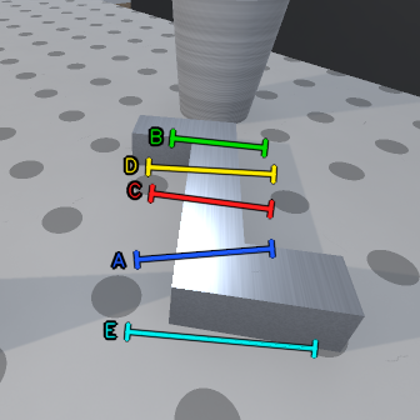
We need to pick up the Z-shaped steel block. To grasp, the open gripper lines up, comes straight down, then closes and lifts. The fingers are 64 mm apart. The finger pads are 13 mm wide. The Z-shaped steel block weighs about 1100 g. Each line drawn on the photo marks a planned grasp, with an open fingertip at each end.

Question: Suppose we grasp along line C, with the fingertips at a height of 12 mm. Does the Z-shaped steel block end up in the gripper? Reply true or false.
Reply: true
